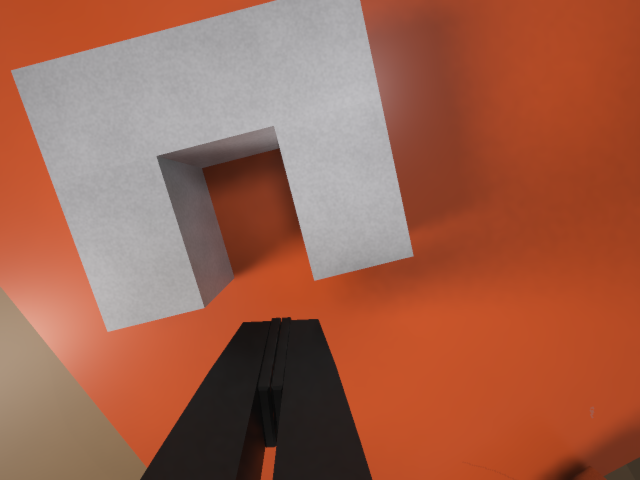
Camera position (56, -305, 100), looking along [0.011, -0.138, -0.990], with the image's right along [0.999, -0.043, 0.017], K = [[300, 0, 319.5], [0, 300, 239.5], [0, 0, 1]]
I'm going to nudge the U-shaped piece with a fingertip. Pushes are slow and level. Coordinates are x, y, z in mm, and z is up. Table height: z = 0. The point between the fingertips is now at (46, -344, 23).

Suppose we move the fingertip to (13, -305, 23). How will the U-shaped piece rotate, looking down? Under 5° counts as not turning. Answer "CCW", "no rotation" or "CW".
CW

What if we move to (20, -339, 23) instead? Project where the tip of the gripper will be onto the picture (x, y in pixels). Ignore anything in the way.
(188, 329)

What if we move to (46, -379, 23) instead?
(291, 458)

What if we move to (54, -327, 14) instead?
(310, 274)

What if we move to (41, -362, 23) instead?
(269, 405)

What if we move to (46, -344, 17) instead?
(285, 332)
